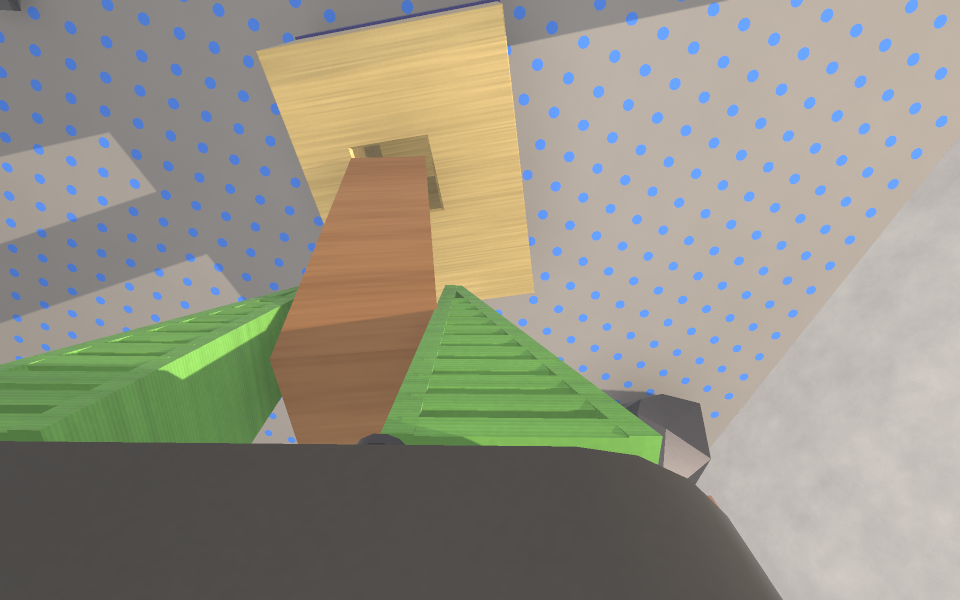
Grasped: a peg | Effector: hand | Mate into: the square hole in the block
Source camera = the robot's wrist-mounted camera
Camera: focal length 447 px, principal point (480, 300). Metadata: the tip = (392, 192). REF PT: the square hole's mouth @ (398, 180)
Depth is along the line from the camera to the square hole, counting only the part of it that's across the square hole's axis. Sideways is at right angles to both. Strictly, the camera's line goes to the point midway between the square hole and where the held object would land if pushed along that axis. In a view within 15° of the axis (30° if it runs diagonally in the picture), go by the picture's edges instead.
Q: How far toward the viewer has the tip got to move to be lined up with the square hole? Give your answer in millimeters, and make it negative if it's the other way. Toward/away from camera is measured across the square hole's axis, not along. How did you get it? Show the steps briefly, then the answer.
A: Tip at (392, 192), square hole at (398, 180)
Gap along the axis ≈ 3.9 mm
Pushed straight in, it lands at (393, 189)
Its miss has a component of 9.9 px away from the viewer
Scale that way ≈ 2.24 px/mm
Offset = 9.9 / 2.24 = 4.4 mm
Final answer: 4.4
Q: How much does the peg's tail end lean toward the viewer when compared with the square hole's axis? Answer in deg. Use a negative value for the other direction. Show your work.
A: Tip at (392, 192)
50 mm back along its center line: (386, 247)
If it were straight, that would be at (368, 250)
The difference has a component of 9.6 px toward the viewer
At about 2.69 px/mm, that's 9.6 / 2.69 = 3.6 mm
Its tail end leans asin(3.6 / 50) = 4° that way, so its tip points away from the viewer
Final answer: 4
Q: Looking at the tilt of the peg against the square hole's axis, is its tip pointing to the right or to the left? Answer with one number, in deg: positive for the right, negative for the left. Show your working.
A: Tip at (392, 192)
50 mm back along its center line: (386, 247)
If it were straight, that would be at (368, 250)
The difference has a component of 15.3 px to the right
At about 3.22 px/mm, that's 15.3 / 3.22 = 4.8 mm
Its tail end leans asin(4.8 / 50) = 6° that way, so its tip points to the left
Final answer: -6
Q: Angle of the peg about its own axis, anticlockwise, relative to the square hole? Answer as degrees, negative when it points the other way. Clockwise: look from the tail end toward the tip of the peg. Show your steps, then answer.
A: Across its tip, its midline runs from (356, 193) to (427, 191)
Matched to the square hole, that would run from (357, 199) to (426, 185)
So it's rolled about 9° clockwise
Final answer: -9
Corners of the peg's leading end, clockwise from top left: (350, 158), (425, 156), (429, 223), (361, 226)
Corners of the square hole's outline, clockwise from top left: (351, 149), (425, 137), (441, 208), (373, 219)
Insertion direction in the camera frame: [-0.01, -0.57, 0.82]
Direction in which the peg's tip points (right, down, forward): [-0.12, -0.55, 0.83]
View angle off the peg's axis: 20°
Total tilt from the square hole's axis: 7°
